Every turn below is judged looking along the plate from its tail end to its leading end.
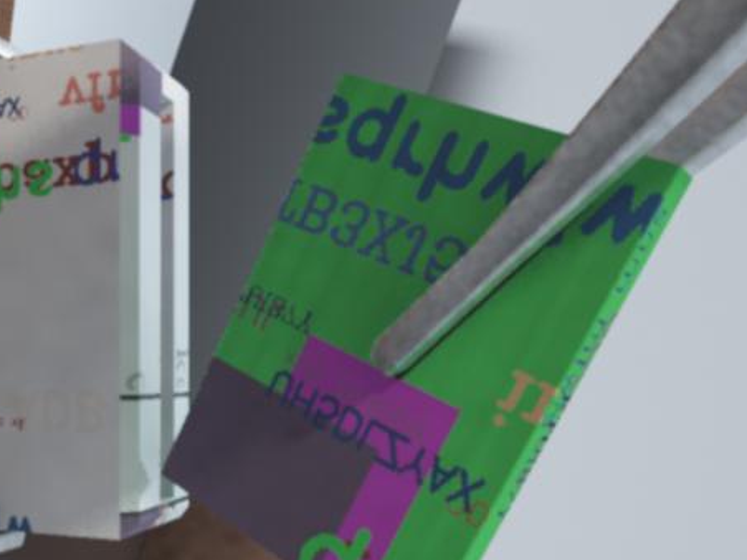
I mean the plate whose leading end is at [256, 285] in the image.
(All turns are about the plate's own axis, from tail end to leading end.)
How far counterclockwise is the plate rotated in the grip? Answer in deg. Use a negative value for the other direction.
-2

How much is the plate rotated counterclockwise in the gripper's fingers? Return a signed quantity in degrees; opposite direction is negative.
-2
